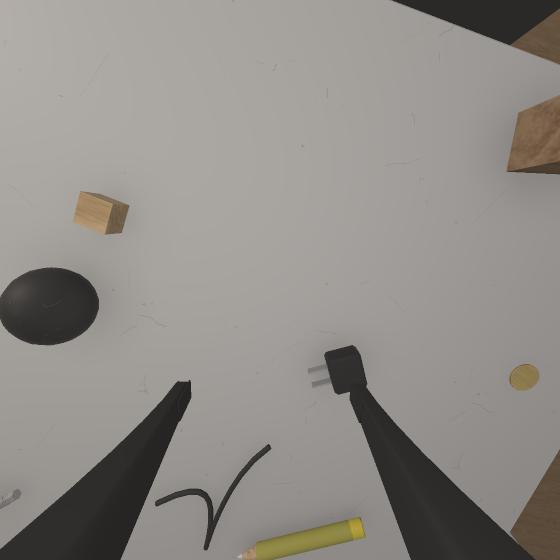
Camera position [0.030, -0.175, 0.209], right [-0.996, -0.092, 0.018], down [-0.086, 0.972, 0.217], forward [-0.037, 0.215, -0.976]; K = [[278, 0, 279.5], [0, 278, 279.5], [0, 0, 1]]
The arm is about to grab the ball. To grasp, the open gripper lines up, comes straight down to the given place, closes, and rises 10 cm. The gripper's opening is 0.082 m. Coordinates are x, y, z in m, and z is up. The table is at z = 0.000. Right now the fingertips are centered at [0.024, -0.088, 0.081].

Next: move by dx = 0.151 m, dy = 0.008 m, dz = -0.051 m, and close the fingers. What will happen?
It slips out as the fingers close.
